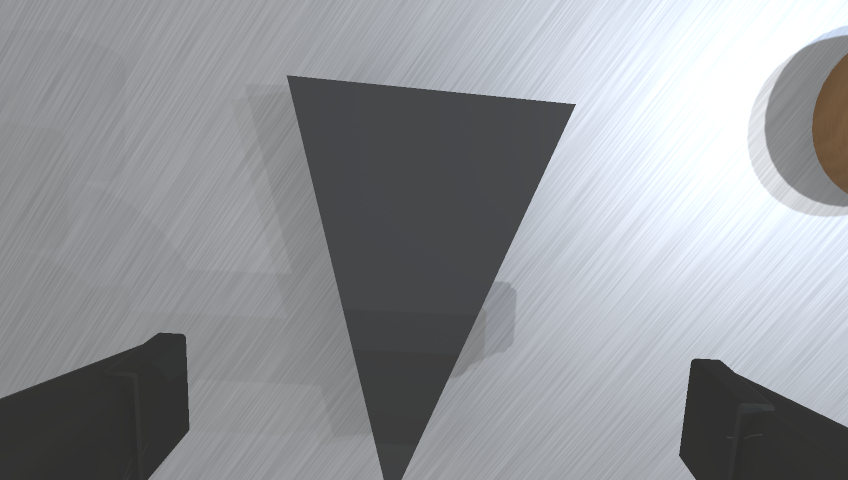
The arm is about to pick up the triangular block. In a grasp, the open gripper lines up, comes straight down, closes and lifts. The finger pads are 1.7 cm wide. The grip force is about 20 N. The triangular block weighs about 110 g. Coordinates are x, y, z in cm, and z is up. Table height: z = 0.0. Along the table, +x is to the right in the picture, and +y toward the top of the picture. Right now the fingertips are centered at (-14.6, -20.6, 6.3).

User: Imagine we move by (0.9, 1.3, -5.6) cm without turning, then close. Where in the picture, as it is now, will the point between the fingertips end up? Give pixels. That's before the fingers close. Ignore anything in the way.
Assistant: (471, 263)

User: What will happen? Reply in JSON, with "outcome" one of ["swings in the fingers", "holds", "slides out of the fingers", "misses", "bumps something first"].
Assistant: {"outcome": "holds"}

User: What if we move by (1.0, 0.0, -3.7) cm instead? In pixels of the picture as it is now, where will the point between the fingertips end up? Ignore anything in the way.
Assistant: (474, 330)
